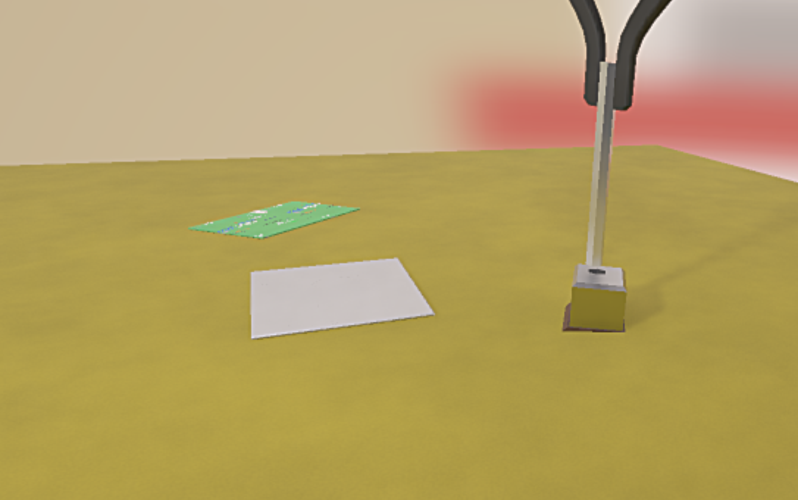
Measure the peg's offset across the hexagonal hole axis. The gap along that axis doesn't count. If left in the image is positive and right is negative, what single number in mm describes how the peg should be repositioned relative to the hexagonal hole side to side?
-1.6 mm
